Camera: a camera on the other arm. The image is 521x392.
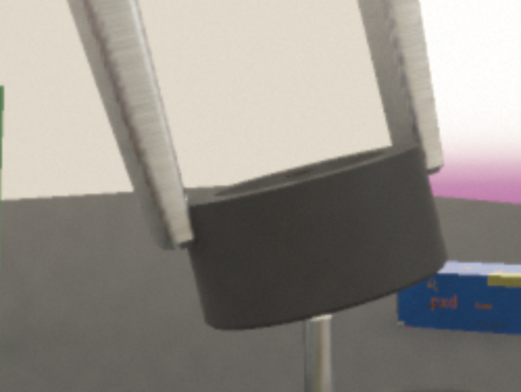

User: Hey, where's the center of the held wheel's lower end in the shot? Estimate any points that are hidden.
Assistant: (328, 291)
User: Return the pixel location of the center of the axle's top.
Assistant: (318, 316)
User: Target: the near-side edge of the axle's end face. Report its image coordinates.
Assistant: (318, 319)
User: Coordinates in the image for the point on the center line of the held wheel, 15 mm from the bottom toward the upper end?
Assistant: (308, 208)
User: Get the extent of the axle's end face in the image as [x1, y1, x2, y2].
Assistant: [303, 314, 332, 319]
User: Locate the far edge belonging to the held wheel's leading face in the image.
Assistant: (327, 272)
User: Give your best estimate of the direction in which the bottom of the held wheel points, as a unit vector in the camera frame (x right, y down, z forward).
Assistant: [0.24, 0.97, -0.02]
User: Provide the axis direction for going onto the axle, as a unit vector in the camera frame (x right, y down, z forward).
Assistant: [0.02, 1.00, -0.05]
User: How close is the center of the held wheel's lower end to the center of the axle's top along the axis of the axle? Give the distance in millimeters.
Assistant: 6.1 mm
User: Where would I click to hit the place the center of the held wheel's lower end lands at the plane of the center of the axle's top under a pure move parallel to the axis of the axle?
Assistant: (329, 326)
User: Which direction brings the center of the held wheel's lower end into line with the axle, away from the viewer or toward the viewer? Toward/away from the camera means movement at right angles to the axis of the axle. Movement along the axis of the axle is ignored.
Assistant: away
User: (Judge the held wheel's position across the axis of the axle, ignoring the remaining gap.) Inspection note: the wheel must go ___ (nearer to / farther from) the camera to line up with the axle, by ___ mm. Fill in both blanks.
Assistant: Farther from, 9.4 mm
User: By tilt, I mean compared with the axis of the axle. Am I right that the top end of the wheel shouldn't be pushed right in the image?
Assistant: No
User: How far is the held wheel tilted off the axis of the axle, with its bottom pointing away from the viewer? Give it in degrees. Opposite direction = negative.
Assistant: 1
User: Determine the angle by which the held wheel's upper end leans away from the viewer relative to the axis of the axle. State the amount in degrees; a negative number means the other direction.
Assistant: -1
